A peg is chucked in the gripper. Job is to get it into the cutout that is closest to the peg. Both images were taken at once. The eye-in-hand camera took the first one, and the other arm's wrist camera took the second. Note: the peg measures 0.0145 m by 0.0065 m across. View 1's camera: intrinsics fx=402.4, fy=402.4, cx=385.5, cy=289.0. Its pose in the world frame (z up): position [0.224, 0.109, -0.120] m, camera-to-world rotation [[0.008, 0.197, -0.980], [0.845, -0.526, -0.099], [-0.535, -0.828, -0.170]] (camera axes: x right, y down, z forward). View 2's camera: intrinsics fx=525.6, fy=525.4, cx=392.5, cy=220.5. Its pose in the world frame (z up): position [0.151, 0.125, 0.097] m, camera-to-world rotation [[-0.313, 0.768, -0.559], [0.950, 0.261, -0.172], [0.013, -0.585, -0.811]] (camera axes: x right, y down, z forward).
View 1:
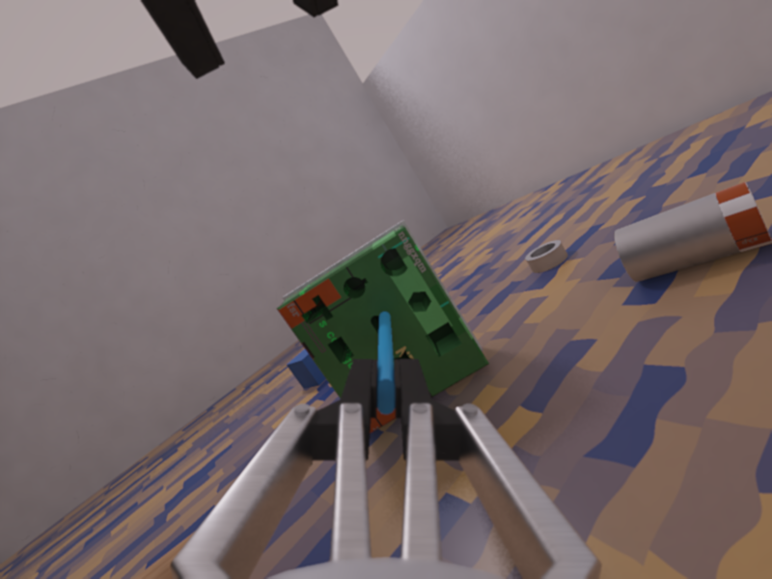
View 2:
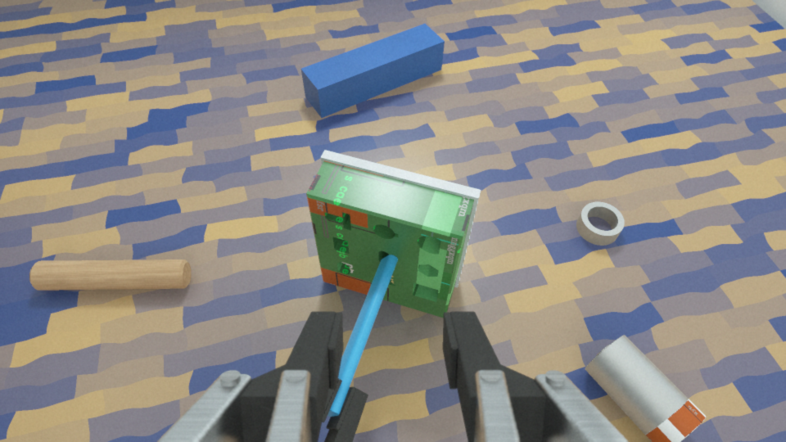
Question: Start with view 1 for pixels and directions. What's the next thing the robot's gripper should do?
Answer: Roll the peg 32° counterclockwise, as seen from its rear end. Move the peg 3.0 mm left and 2.0 mm farther from the camera. Then guide it straight in.
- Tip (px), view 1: (384, 323)
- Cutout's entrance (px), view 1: (379, 326)
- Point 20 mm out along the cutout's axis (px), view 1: (379, 336)
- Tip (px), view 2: (389, 259)
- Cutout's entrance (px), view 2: (383, 257)
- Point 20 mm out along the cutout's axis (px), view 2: (373, 285)
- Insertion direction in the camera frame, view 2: [0.31, -0.77, 0.56]
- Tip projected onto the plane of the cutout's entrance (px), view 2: (389, 259)
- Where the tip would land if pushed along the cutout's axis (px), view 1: (384, 323)
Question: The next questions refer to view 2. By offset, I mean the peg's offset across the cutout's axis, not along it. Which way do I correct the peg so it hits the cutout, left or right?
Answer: left
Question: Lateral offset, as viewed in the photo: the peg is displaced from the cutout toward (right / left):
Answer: Right
